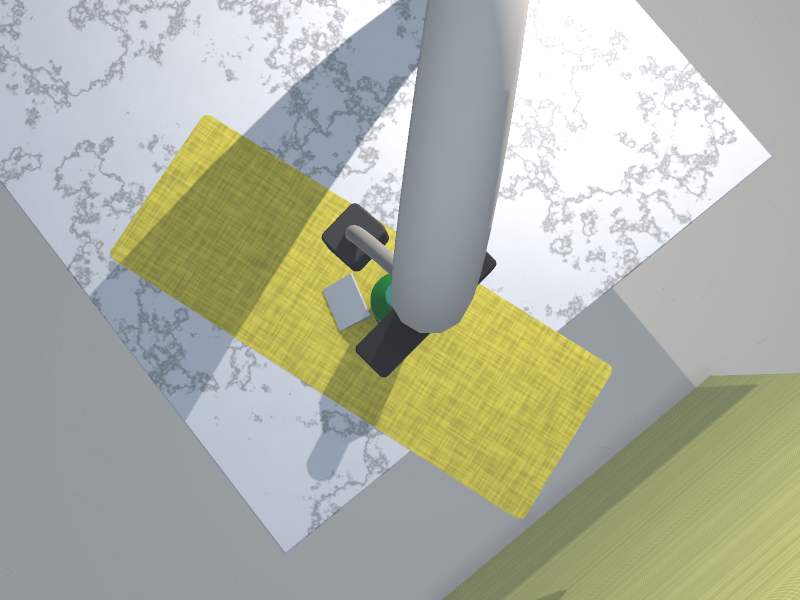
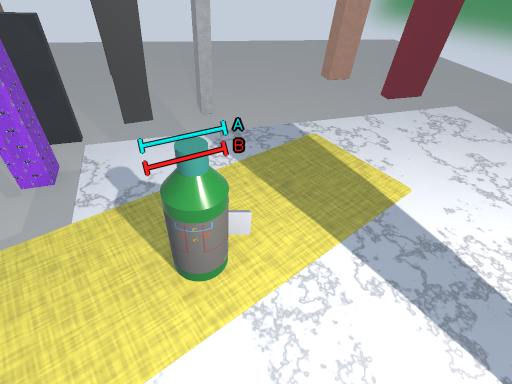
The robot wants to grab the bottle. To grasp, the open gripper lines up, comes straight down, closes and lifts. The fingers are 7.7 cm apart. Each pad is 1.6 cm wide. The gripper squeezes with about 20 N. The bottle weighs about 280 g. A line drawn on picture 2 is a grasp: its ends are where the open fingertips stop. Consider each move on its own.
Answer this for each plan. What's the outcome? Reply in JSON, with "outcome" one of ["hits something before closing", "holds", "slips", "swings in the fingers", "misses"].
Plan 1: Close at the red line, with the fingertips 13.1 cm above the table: {"outcome": "slips"}
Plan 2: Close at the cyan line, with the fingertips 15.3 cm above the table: {"outcome": "slips"}
